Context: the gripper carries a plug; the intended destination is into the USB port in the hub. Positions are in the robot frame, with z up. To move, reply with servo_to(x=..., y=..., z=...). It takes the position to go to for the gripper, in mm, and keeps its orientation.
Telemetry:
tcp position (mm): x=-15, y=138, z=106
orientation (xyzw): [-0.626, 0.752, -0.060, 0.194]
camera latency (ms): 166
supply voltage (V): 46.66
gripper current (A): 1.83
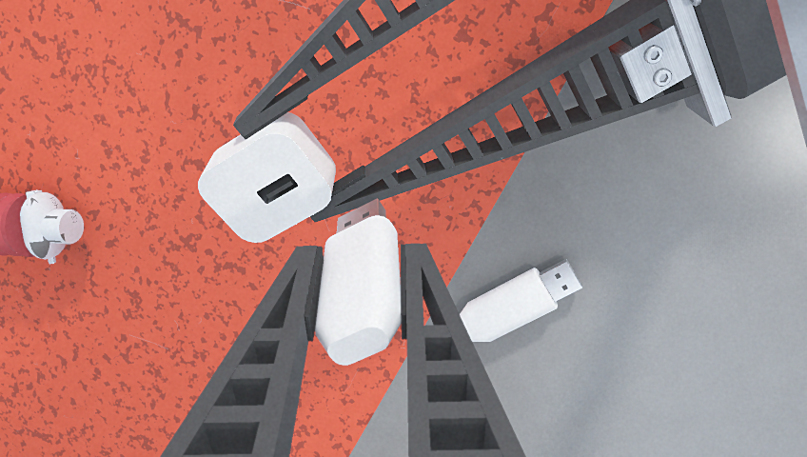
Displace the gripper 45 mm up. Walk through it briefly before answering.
Now at x=-15, y=138, z=106
Move by x=0, y=0, z=45
x: -15 + 0 = -15
y: 138 + 0 = 138
z: 106 + 45 = 151
Answer: servo_to(x=-15, y=138, z=151)
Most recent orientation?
[-0.626, 0.752, -0.060, 0.194]
